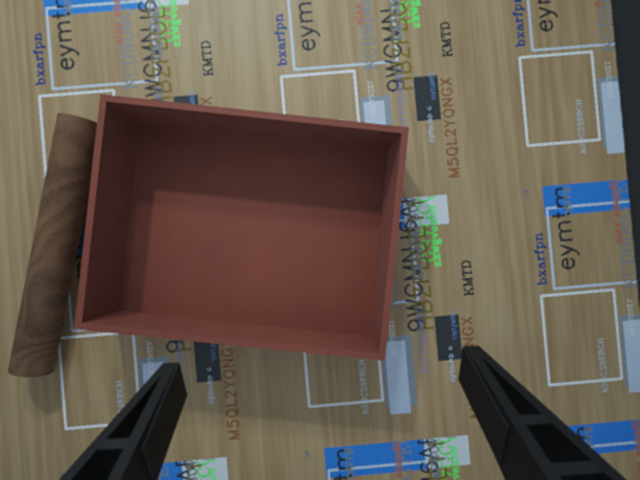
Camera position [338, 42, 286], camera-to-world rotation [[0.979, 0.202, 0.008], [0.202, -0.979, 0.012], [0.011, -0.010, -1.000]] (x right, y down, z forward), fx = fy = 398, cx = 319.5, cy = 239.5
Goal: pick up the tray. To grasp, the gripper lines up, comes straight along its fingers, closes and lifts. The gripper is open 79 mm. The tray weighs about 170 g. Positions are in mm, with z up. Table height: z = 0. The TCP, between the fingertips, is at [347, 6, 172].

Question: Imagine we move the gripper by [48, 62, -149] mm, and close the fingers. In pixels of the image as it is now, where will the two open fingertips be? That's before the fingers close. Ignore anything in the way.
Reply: [349, 225] and [468, 219]

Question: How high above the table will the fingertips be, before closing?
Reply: 23 mm

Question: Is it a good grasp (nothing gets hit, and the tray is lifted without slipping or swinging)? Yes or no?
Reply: Yes

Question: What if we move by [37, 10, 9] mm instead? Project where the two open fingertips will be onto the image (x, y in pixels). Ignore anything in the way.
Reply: [316, 381] and [612, 364]

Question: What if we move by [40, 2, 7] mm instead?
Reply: [322, 410] and [614, 393]

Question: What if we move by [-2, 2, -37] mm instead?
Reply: [212, 339] and [420, 328]

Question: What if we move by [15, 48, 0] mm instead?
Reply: [270, 223] and [543, 209]

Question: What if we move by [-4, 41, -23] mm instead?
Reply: [218, 236] and [447, 224]

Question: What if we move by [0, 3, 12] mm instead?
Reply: [170, 382] and [479, 364]

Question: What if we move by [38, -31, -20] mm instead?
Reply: [294, 471] and [529, 457]
